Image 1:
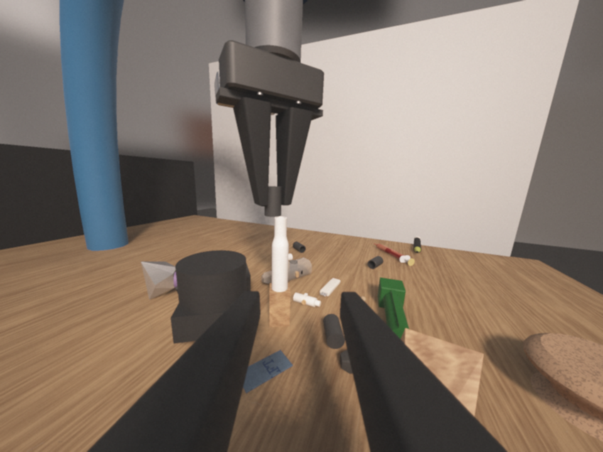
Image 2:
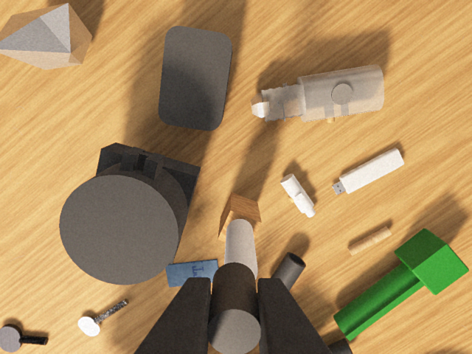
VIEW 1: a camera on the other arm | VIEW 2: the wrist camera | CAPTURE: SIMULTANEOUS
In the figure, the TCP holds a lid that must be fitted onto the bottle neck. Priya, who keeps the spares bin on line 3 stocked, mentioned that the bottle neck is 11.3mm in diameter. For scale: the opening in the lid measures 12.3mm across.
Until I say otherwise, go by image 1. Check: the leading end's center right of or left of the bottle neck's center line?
left
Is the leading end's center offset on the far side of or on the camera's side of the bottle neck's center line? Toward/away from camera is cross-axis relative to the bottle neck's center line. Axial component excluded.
far side
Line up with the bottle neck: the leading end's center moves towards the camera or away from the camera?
towards
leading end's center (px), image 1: (272, 215)
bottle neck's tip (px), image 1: (280, 217)
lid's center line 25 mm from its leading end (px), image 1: (273, 189)
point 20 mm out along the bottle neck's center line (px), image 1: (281, 196)
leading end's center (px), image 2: (234, 281)
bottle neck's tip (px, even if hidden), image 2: (241, 307)
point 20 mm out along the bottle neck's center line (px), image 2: (243, 346)
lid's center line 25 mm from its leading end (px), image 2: (233, 326)
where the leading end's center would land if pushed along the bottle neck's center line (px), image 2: (234, 280)
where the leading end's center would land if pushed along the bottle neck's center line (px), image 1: (272, 215)
